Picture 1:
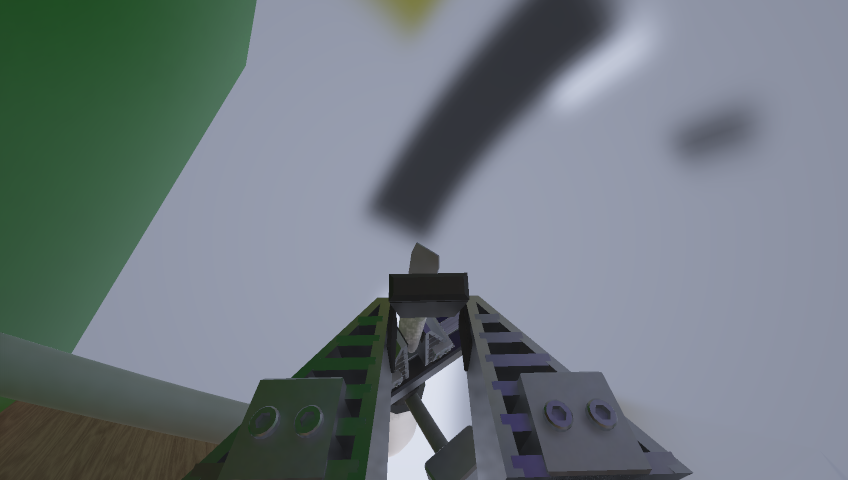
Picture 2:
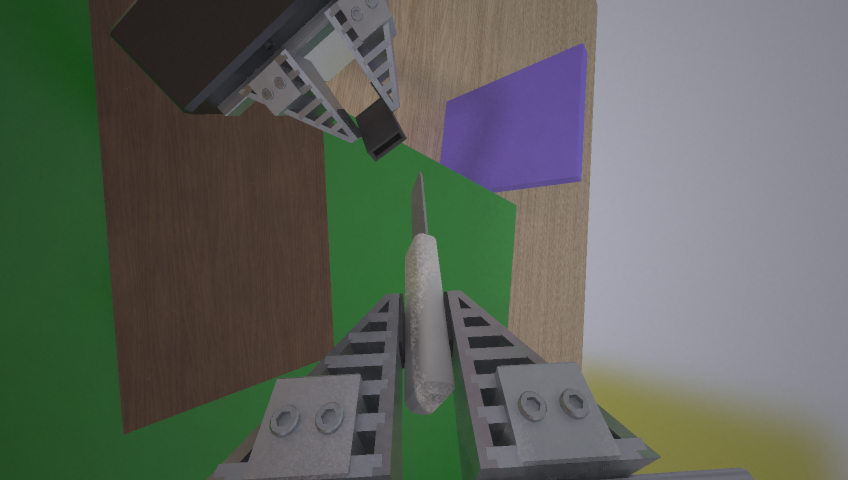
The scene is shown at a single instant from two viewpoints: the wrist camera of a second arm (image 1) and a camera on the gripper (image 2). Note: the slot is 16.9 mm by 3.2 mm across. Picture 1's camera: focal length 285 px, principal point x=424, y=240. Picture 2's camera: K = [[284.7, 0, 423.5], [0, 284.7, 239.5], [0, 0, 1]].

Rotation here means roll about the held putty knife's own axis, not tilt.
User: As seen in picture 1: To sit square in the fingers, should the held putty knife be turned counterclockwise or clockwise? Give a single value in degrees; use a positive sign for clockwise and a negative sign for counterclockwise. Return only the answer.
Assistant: +23

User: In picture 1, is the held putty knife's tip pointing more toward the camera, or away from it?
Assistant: toward

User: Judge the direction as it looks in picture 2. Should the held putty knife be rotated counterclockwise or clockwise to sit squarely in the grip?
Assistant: counterclockwise
